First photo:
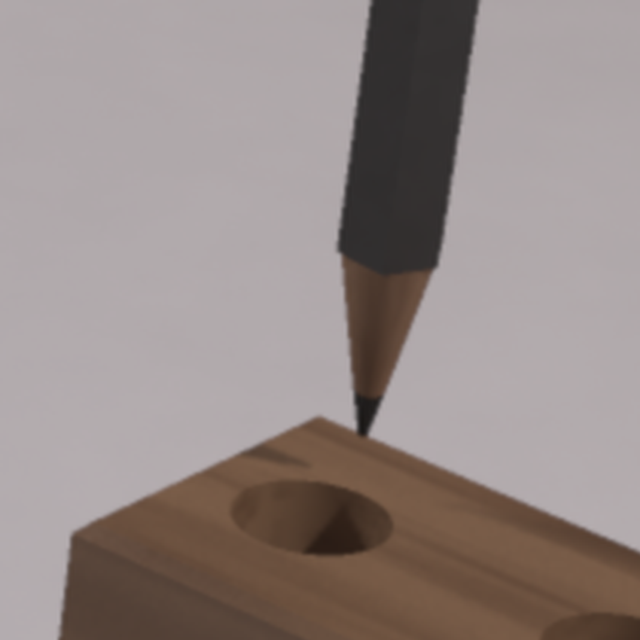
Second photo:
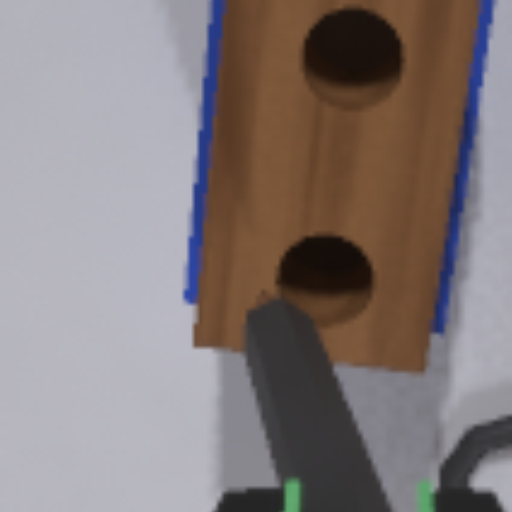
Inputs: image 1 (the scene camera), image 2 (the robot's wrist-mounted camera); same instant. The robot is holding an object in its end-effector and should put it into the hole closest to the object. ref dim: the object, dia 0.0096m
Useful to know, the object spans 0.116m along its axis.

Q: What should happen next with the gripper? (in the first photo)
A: Tilt the object's tail end 10° to the far side, pivoting on its leading end. Shift the object 3.2 mm left and 7.5 mm to the near side. Then push it straight in.
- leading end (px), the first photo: (362, 433)
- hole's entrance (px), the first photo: (311, 517)
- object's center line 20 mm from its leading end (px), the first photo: (391, 232)
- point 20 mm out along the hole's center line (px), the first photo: (343, 295)
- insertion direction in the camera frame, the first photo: [-0.16, 0.93, 0.34]
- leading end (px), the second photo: (264, 294)
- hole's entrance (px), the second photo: (325, 281)
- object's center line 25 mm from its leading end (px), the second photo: (282, 346)
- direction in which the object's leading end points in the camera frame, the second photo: [-0.16, -0.33, 0.93]
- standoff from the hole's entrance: 4.6 mm
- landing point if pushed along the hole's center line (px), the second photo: (266, 283)
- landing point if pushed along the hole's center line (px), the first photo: (355, 483)
